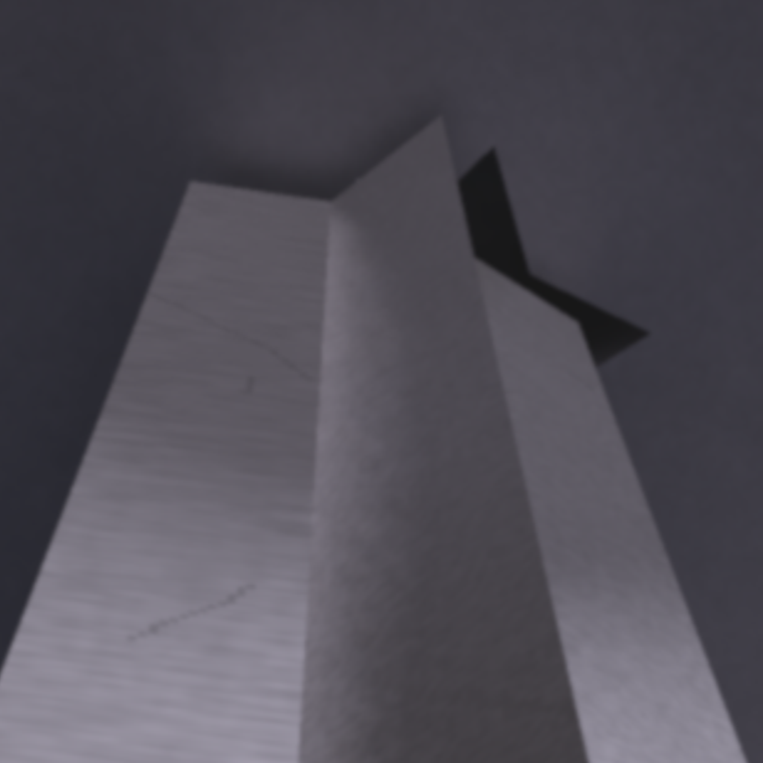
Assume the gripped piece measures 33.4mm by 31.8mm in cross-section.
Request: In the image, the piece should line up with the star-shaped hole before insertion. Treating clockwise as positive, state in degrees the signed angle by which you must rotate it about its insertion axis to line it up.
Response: -7°
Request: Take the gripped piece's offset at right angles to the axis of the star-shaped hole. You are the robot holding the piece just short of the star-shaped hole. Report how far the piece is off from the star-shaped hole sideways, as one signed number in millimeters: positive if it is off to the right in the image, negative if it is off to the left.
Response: -6.5 mm
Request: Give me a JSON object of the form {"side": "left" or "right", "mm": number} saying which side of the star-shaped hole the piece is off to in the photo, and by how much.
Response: {"side": "left", "mm": 6.5}
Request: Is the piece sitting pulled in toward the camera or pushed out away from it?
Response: Pulled in toward the camera, 3.9 mm.
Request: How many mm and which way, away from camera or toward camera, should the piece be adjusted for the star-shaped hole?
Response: 3.9 mm away from the camera.
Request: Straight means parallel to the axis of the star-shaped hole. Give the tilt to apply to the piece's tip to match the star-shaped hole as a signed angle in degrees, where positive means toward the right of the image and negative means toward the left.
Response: +2°
